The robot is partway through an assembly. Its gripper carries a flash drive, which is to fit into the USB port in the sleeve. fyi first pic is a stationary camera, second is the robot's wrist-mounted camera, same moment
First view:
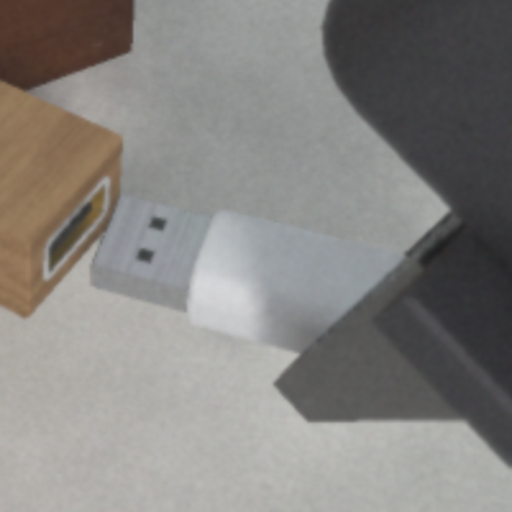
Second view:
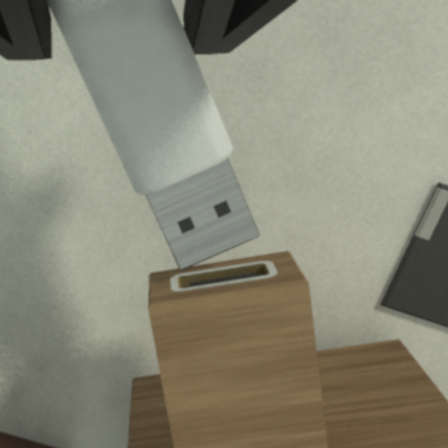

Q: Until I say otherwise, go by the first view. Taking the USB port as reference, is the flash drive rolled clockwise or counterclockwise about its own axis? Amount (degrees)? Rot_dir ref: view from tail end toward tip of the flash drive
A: counterclockwise, 3 deg
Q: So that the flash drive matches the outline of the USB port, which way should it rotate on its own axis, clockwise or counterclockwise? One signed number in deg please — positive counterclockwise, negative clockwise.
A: -3
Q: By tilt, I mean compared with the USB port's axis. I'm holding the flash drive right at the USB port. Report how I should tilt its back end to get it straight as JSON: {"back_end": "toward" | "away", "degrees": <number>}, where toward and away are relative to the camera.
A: {"back_end": "toward", "degrees": 9}
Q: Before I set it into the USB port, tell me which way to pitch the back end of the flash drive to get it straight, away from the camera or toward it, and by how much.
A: Toward the camera by 9°
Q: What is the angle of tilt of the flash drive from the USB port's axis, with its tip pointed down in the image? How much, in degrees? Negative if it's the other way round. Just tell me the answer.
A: 11
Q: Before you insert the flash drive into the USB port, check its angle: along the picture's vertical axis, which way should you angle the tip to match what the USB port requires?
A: Up
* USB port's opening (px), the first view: (76, 228)
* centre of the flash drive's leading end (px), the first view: (105, 239)
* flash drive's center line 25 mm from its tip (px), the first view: (310, 293)
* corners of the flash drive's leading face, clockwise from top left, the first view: (120, 192), (119, 216), (90, 287), (90, 263)
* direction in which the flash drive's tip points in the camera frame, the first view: [-0.91, -0.22, 0.34]
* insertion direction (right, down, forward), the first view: [-0.79, -0.36, 0.50]
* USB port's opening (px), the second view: (222, 275)
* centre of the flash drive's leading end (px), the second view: (218, 249)
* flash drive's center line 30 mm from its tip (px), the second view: (129, 46)
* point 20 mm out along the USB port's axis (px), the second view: (201, 136)
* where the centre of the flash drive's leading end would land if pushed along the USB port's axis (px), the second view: (222, 276)
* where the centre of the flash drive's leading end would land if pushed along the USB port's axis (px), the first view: (77, 225)
